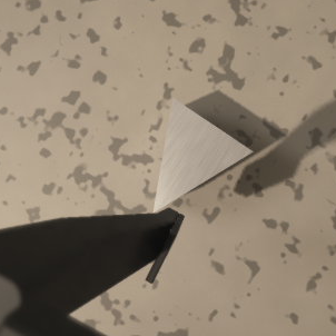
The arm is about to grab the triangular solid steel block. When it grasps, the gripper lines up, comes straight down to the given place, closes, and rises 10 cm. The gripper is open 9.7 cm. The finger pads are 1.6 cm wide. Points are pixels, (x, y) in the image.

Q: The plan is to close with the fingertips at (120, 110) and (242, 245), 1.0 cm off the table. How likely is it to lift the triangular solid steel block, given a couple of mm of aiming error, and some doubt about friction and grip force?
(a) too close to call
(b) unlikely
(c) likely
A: a
